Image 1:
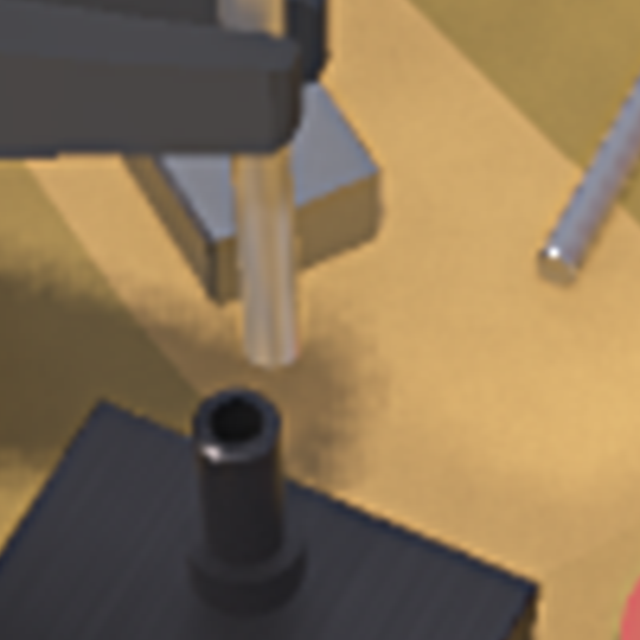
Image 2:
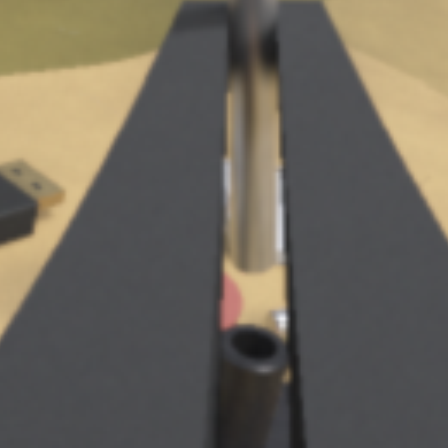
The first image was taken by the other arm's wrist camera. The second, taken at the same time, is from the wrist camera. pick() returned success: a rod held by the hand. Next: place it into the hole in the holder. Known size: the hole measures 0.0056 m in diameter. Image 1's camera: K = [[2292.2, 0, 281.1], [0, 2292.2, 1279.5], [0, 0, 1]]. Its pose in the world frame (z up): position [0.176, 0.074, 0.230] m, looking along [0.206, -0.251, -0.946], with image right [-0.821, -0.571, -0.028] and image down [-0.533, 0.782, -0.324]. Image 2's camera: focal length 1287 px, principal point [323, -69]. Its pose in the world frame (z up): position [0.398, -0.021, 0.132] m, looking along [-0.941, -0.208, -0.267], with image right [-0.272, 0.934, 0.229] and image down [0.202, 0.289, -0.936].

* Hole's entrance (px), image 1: [236, 421]
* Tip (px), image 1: [273, 352]
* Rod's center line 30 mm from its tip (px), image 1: [252, 35]
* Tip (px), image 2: [253, 262]
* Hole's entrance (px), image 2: [254, 344]
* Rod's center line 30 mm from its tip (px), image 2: [252, 28]
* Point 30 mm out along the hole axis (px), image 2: [313, 110]
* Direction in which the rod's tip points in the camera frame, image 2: [-0.02, 0.93, 0.37]
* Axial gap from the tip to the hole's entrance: 8 mm
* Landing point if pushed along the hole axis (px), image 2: [238, 324]
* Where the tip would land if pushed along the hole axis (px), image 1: [276, 413]

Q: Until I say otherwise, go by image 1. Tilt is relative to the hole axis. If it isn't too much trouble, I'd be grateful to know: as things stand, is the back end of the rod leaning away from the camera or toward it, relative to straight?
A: Away

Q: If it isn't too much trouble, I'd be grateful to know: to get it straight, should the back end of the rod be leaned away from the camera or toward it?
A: Toward

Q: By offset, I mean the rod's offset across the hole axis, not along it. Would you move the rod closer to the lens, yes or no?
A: Yes

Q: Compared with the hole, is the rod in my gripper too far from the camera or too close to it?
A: It's too far from the camera.

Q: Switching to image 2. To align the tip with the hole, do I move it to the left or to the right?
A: Right

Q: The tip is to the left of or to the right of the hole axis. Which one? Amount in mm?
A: Left, 2 mm
